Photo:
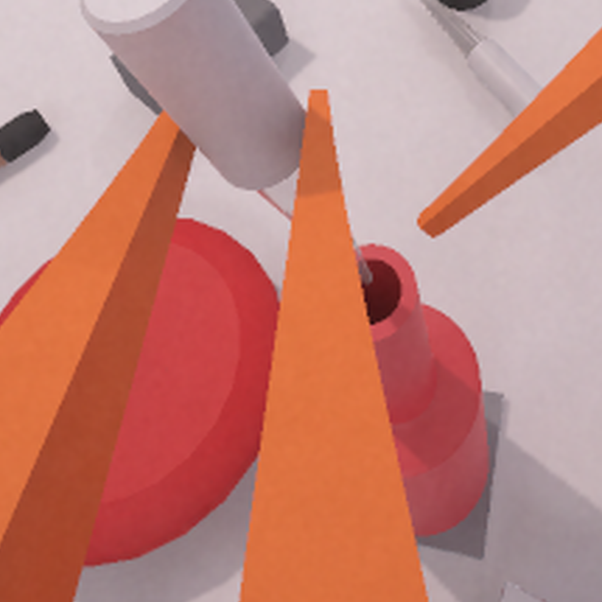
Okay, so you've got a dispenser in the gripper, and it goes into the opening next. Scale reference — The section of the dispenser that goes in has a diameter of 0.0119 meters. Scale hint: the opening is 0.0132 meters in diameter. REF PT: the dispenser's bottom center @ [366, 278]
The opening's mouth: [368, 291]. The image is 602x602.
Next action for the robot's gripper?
Tilt the dispenser's tail end 9 deg right, pivoting on its bottom. Shift the dispenser 1.3 mm closer to the camera. Then guide it straight in.
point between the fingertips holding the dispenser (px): [254, 110]
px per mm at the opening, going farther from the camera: 5.0
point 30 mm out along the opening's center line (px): [346, 223]
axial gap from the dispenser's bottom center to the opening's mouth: 3.2 mm
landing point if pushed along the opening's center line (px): [368, 284]
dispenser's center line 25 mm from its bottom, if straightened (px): [348, 221]
